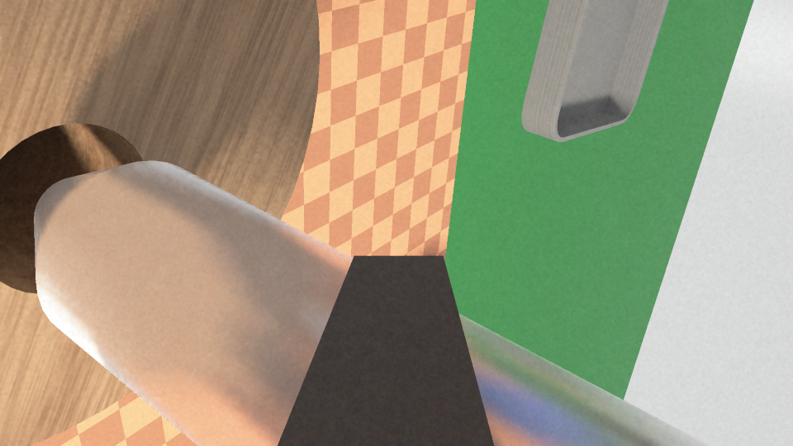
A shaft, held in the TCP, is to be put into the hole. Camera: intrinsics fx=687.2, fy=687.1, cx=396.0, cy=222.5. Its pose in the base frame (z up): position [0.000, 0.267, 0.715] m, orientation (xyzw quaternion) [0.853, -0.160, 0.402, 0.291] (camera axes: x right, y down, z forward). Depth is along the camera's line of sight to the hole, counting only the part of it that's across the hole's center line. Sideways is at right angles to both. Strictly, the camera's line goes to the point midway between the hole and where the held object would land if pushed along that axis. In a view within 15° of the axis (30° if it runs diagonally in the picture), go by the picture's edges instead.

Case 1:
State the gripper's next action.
It's lined up and straight, so guide it straight in.
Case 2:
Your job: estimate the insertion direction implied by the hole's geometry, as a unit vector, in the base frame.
[0.00, 0.00, -1.00]
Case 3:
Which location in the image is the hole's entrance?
(70, 211)
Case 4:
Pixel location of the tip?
(70, 211)
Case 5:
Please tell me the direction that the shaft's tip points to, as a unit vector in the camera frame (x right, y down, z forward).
[-0.78, -0.37, 0.51]
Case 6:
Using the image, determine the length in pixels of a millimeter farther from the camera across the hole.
5.8
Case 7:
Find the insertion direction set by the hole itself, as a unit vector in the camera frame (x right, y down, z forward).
[-0.78, -0.37, 0.51]
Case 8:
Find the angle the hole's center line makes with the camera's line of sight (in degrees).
37
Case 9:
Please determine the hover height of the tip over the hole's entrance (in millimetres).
0.2
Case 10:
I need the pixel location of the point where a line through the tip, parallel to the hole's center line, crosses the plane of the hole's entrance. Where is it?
(70, 211)
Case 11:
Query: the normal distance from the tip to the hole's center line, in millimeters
0.0
